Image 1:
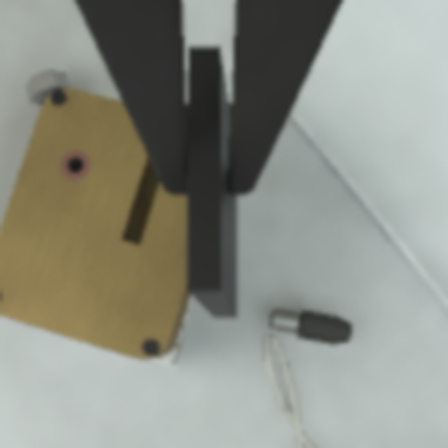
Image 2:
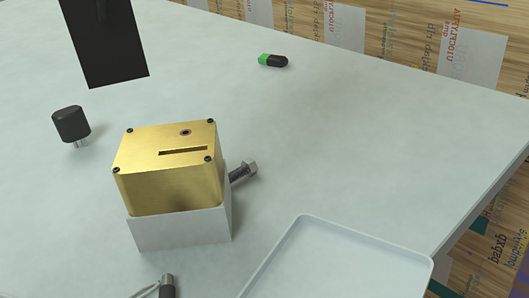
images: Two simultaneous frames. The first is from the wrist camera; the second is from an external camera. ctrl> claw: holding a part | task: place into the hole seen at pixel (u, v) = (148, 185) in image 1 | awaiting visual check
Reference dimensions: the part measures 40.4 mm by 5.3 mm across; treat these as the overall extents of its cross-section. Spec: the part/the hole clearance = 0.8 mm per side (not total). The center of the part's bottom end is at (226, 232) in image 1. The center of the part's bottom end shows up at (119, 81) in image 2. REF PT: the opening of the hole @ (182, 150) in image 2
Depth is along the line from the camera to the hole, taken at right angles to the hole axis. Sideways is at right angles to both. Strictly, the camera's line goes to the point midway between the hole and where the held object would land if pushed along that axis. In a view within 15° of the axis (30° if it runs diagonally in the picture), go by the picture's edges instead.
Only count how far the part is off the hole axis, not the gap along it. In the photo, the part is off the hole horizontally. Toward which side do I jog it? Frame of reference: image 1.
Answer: The left side
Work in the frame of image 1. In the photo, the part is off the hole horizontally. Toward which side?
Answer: The right side
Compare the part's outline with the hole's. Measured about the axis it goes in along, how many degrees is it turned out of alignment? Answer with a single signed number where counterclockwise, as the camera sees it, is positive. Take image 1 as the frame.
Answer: +16 degrees
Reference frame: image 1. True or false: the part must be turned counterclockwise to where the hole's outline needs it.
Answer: False
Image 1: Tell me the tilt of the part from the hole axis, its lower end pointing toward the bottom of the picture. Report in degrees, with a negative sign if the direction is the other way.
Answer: 1
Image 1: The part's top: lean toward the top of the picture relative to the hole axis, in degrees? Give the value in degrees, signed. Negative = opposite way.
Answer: 1
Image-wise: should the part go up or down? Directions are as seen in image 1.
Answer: Up
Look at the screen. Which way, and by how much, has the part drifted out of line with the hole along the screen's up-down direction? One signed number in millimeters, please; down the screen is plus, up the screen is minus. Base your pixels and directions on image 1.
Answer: +30.2 mm
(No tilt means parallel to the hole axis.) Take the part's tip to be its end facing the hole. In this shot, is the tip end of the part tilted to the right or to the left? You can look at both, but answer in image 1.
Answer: It's tilted to the right.
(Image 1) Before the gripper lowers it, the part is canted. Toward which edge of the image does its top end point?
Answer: Left
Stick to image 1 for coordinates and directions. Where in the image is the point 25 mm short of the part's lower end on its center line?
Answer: (219, 209)
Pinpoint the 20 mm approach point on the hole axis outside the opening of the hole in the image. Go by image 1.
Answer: (142, 172)
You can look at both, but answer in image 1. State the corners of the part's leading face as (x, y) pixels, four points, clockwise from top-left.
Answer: (215, 149), (236, 149), (237, 318), (215, 318)
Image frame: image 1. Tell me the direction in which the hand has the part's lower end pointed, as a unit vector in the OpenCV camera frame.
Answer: [0.08, 0.21, 0.97]
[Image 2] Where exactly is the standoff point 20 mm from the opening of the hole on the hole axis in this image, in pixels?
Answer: (177, 130)
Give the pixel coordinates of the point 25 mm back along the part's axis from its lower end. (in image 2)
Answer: (109, 45)
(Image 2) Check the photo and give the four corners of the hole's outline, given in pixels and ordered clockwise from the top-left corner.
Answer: (159, 150), (207, 144), (206, 149), (158, 155)
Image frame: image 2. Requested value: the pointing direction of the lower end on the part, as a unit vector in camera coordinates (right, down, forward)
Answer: [0.10, 0.85, 0.52]
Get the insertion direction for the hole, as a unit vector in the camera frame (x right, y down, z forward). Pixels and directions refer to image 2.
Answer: [0.10, 0.80, 0.59]
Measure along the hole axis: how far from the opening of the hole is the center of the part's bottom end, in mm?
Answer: 85.8 mm
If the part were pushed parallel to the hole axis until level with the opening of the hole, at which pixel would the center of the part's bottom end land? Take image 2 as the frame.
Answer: (152, 178)
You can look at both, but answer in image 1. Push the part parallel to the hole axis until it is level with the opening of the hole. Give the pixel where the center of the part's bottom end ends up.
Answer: (223, 270)
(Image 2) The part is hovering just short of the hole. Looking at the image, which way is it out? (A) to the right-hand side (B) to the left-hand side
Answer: B
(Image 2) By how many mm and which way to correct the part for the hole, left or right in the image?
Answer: 30.2 mm right
